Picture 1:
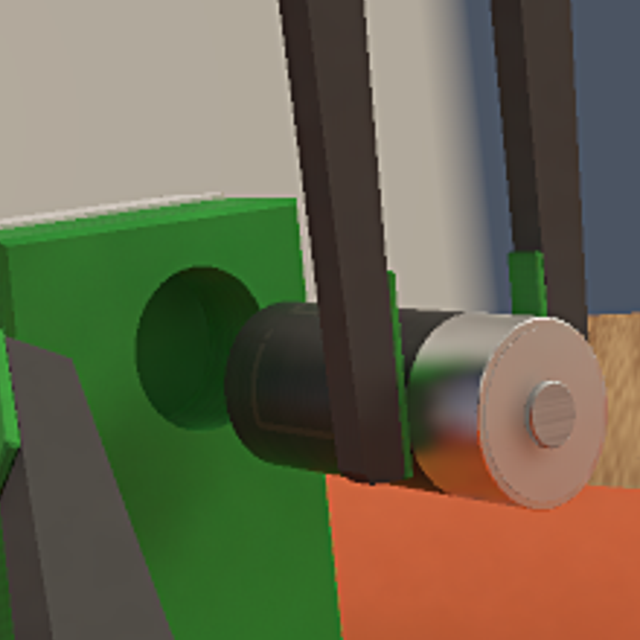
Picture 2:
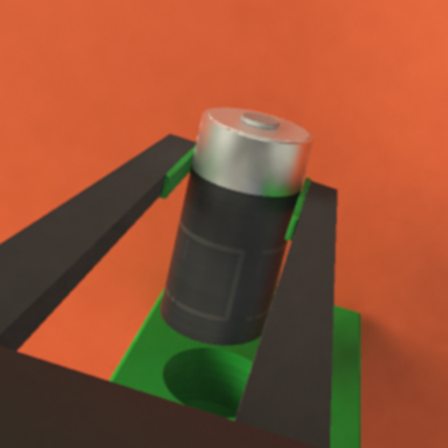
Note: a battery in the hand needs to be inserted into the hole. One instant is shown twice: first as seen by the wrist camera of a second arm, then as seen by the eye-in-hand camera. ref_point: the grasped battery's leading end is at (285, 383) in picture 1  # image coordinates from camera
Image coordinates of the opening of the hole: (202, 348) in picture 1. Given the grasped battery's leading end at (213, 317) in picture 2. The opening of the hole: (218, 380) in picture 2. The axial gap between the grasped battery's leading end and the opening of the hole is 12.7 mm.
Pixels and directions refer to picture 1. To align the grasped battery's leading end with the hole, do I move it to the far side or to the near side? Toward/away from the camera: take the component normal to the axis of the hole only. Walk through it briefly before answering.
Picture 1: tip at (285, 383), hole at (202, 348)
Picture 2: tip at (213, 317), hole at (218, 380)
Let g be the gap along the axis, d the offset away from picture 1's camera, and s the offset downward in picture 1
s ≈ 4.1 mm
In picture 1 it looks 13.2 mm out along the axis: 0.62 g + 0.79 d - 0.01 s = 13.2
In picture 2 it looks -5.7 mm across the axis (right is positive): -0.97 d + 0.25 s = -5.7
Solving: g = 12.5 mm, d = 6.9 mm
Final answer: near side
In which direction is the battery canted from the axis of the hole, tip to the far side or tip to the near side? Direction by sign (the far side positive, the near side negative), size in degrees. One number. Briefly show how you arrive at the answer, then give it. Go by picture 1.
Tip at (285, 383)
50 mm back along its center line: (546, 413)
If it were straight, that would be at (533, 412)
The difference has a component of 13.1 px to the far side
At about 5.38 px/mm, that's 13.1 / 5.38 = 2.4 mm
Its rear end leans asin(2.4 / 50) = 3° that way, so its tip points to the near side
Final answer: -3
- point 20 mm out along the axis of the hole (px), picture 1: (284, 356)
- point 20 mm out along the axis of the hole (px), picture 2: (240, 308)
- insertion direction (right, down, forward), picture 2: [-0.30, 0.93, 0.23]
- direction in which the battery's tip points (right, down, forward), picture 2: [-0.25, 0.94, 0.22]
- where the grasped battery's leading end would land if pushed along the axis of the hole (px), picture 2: (200, 361)
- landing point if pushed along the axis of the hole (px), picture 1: (234, 377)
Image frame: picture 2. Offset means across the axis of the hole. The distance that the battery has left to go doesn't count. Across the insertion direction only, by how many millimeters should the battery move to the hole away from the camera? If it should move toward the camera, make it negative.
-5.8 mm
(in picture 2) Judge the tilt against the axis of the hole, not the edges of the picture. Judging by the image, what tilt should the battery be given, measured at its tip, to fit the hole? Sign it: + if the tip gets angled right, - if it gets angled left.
-3°
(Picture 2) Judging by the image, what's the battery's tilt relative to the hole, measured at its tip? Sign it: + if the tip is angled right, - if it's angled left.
3°
